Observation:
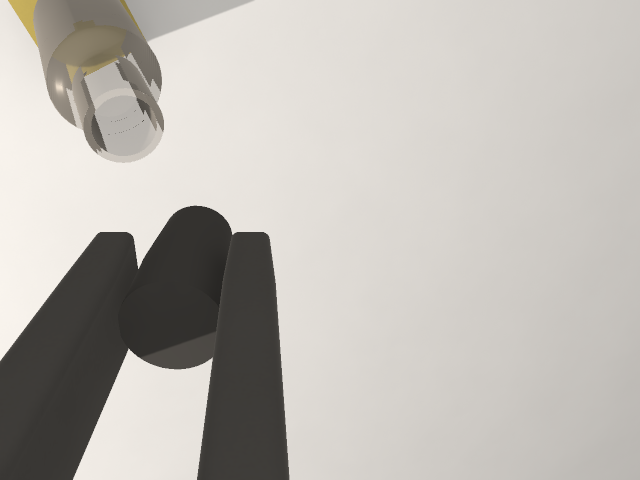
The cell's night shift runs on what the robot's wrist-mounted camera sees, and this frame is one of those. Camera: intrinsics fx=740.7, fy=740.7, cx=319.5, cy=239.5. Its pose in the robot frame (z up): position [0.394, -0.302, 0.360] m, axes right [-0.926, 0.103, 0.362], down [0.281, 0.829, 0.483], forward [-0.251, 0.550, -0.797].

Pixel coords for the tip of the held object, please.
(198, 235)
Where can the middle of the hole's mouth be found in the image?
(124, 126)
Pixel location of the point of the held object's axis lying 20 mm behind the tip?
(185, 282)
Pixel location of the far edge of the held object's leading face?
(209, 263)
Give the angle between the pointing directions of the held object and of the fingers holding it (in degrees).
0
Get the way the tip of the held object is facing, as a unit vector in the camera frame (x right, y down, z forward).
[0.00, -0.49, 0.87]
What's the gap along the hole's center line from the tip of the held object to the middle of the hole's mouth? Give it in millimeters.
76.3 mm
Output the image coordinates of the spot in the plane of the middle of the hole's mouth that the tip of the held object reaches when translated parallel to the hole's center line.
(142, 119)
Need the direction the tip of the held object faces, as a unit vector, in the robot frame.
[-0.36, 0.07, -0.93]
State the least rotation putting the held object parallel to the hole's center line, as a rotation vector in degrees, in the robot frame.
[-4, -21, 0]
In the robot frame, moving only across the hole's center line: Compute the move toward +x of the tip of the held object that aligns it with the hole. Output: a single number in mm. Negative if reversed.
5.9
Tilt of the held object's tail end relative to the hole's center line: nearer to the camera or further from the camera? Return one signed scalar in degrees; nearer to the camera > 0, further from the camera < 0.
8
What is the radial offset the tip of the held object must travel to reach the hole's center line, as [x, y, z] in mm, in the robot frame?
[5.9, 0.8, 0.0]
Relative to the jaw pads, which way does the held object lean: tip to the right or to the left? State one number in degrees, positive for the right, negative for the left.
0
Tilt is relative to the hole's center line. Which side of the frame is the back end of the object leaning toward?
Left
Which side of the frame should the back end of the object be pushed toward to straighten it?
Right
